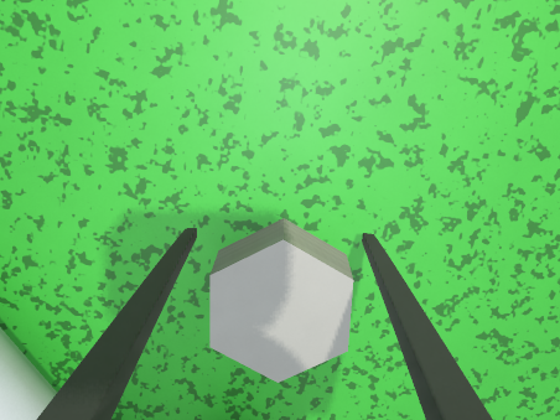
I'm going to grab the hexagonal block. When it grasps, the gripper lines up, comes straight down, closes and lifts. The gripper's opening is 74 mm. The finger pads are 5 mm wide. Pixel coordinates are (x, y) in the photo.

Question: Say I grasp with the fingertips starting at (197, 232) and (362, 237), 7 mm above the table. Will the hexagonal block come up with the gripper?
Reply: No
